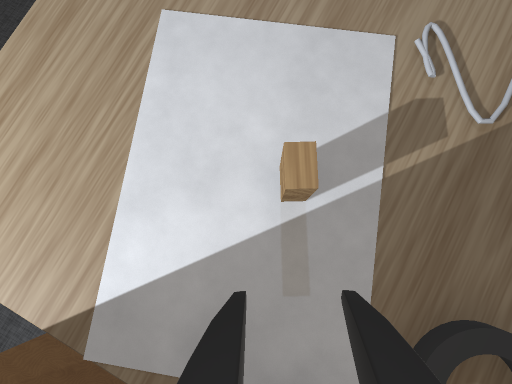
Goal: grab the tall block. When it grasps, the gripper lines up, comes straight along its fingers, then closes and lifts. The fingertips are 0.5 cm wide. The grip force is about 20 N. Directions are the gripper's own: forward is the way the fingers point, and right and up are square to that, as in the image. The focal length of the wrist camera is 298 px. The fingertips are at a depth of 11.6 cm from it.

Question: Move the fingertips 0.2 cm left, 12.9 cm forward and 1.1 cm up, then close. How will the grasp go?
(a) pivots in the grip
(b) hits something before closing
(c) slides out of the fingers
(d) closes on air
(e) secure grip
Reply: b

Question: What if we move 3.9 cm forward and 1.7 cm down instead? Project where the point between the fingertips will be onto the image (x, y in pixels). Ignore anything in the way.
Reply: (286, 256)

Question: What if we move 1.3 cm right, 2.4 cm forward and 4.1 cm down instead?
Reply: (312, 310)

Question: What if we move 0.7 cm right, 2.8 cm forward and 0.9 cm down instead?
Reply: (301, 260)
